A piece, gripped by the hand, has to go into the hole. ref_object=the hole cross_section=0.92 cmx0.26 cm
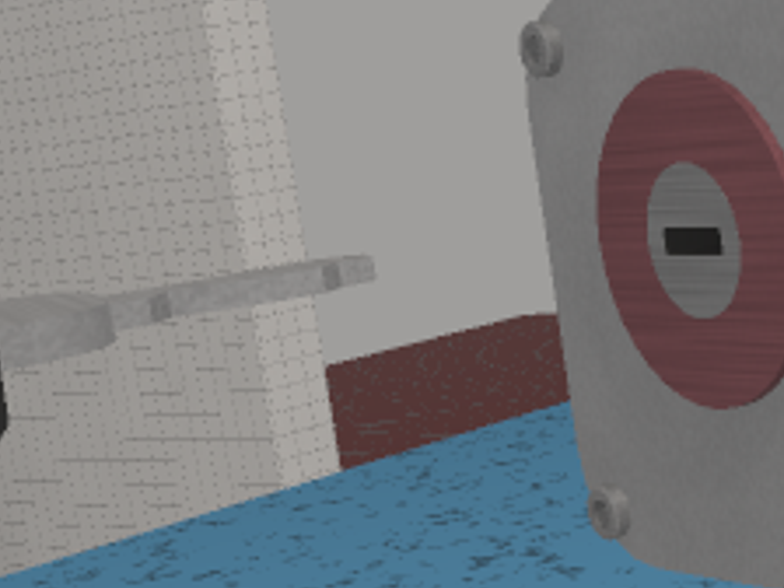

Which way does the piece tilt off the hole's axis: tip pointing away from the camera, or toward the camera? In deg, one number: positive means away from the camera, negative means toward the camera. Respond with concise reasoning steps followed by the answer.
If it were straight, the piece would be seen about 64° from end-on
It's seen about 75° from end-on
Its tail end leans 75 - 64 = 11° away from the camera, so its tip points toward the camera
Answer: -11

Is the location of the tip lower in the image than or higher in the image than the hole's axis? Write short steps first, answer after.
Tip at x=370, y=267, hole at x=692, y=241
Gap along the axis ≈ 32.9 mm
Pushed straight in, it lands at x=695, y=207
Its miss has a component of 32.8 px up in the image
Scale that way ≈ 10.82 px/mm
Offset = 32.8 / 10.82 = 3.0 mm
Answer: higher

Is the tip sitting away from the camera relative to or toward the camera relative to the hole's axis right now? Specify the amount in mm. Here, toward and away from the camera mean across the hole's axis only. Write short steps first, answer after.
Tip at x=370, y=267, hole at x=692, y=241
Gap along the axis ≈ 32.9 mm
Pushed straight in, it lands at x=695, y=207
Its miss has a component of 8.9 px toward the camera
Scale that way ≈ 6.16 px/mm
Offset = 8.9 / 6.16 = 1.4 mm
Answer: toward, 1.4 mm

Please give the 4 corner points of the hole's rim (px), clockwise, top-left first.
x=662, y=227, x=719, y=226, x=723, y=254, x=666, y=254

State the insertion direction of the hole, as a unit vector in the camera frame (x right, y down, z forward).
[0.74, -0.17, 0.66]

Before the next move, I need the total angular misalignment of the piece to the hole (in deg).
12°

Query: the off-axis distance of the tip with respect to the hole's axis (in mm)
3.4 mm
